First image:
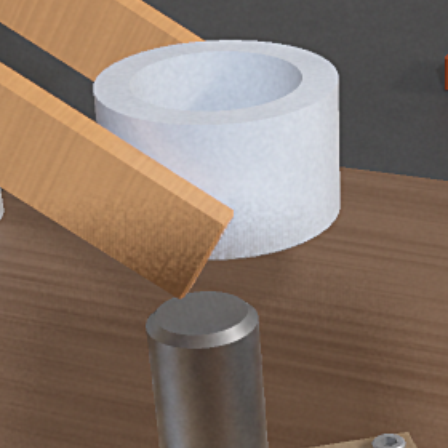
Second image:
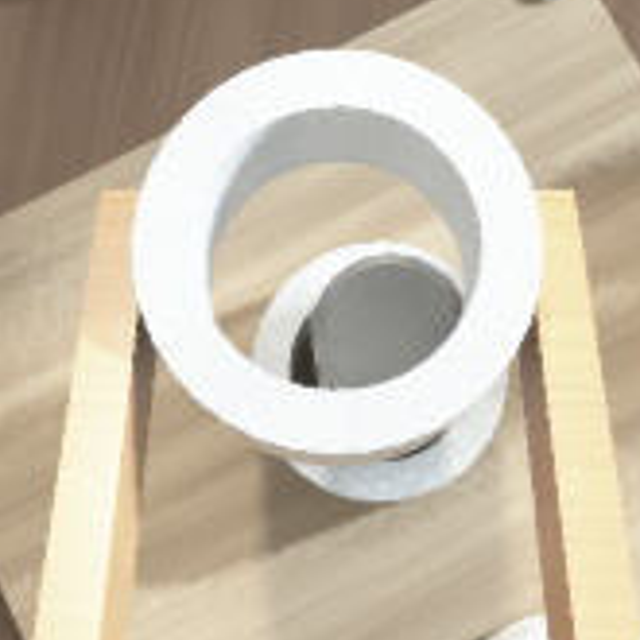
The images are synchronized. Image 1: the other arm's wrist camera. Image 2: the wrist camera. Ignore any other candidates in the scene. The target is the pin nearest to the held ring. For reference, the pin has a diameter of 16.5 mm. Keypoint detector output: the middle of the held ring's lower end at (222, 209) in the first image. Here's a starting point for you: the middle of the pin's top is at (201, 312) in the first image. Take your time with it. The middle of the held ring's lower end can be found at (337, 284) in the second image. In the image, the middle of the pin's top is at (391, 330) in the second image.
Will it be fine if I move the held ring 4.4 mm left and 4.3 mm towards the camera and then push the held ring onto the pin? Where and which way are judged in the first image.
Yes. It's already straight, so go ahead.
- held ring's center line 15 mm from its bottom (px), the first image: (217, 109)
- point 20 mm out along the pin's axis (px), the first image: (189, 184)
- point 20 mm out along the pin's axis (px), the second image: (399, 304)
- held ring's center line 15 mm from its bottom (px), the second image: (337, 254)
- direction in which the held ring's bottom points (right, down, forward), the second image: [0.00, 0.26, 0.97]
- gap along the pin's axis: 14.0 mm
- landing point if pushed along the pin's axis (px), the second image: (337, 304)
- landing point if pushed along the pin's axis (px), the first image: (230, 296)
